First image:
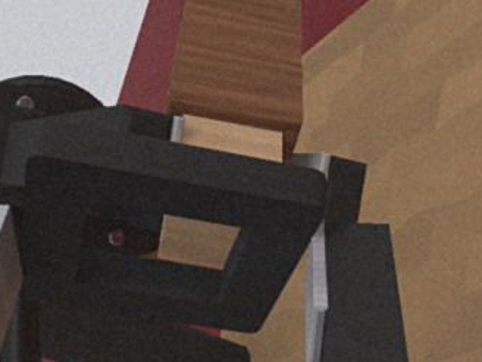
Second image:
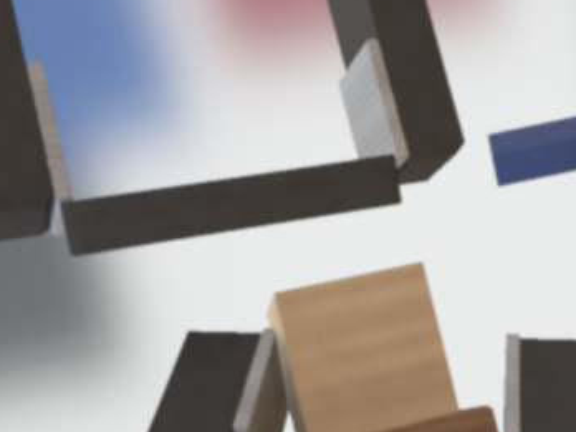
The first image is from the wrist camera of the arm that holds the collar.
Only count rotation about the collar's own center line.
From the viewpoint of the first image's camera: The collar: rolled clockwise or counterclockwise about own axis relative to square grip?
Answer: clockwise
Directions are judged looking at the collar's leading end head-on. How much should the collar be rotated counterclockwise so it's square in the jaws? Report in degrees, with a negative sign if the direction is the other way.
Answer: -13
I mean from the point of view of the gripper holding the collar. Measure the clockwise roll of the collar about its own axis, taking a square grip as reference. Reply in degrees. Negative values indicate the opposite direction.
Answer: 13
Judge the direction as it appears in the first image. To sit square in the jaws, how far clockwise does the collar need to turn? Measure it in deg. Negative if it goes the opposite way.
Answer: -13
